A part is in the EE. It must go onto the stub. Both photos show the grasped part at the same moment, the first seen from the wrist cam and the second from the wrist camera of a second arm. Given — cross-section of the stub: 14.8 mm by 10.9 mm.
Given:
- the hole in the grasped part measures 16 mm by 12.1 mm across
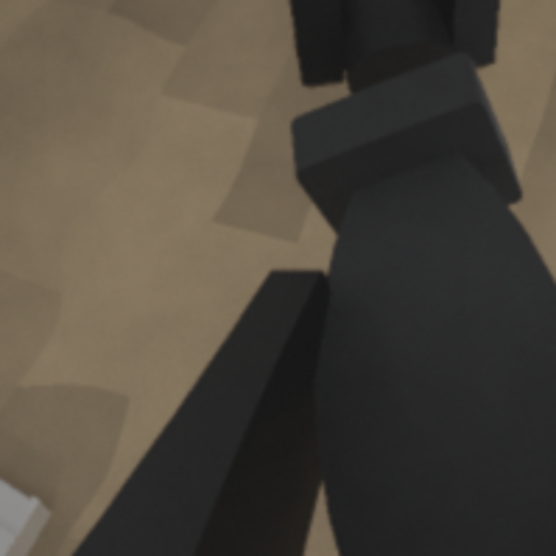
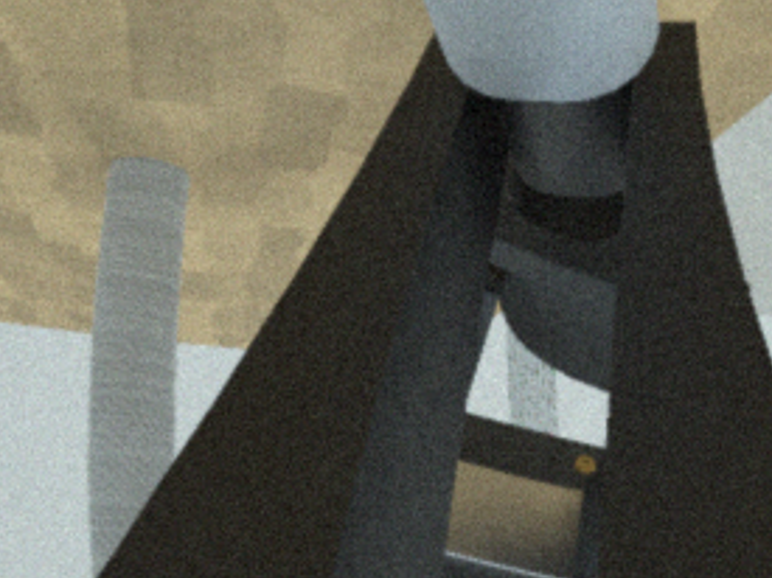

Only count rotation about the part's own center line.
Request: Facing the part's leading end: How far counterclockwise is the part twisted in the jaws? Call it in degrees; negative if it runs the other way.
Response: -12
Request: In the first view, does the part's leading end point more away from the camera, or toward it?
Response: away
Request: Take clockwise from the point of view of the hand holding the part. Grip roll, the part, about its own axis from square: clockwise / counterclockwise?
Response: counterclockwise
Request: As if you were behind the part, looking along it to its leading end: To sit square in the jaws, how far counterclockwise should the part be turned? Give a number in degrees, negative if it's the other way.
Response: -12
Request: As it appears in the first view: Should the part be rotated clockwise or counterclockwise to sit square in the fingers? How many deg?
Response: 12 degrees clockwise
